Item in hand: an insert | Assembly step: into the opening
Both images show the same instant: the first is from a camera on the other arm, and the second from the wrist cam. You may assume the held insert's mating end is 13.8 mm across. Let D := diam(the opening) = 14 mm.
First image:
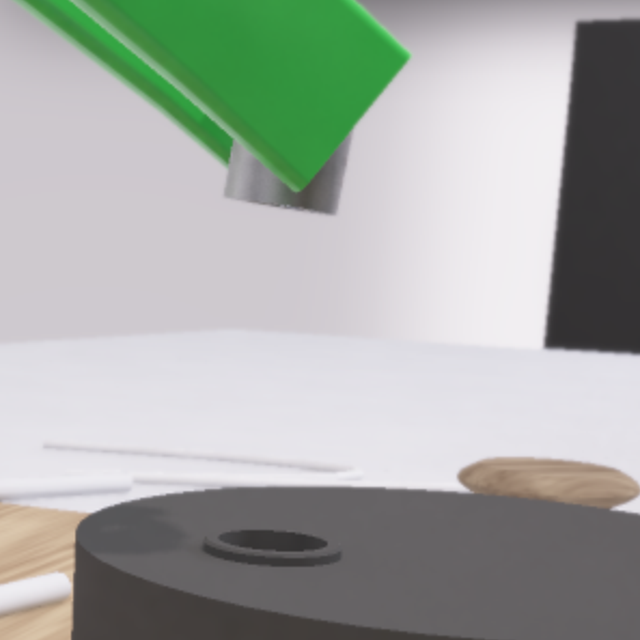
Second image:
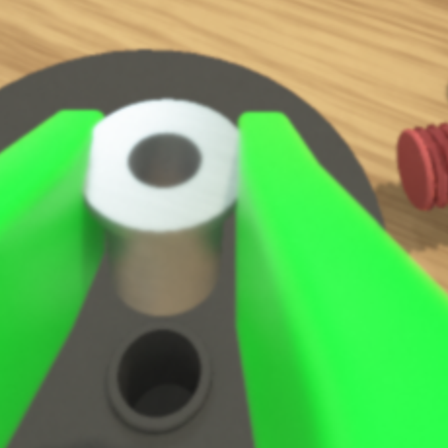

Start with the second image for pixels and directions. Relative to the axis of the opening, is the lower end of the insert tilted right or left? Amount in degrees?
3° left

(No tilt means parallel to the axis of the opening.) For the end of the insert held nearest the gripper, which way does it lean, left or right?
right

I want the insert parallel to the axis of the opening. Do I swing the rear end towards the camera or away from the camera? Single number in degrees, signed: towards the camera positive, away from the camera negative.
+7

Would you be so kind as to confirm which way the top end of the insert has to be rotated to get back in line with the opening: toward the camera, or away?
Toward

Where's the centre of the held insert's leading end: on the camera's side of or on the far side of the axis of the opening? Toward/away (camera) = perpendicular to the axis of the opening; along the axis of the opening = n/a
Camera's side
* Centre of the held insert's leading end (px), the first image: [279, 206]
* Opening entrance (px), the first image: [272, 540]
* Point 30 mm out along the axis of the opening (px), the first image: [288, 302]
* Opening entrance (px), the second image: [159, 371]
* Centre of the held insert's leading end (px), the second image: [165, 264]
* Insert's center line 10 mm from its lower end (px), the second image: [165, 212]
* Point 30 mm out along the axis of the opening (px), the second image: [148, 288]
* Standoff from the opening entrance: 41 mm
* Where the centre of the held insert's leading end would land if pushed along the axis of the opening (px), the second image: [176, 386]
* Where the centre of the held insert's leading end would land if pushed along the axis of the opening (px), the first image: [258, 544]
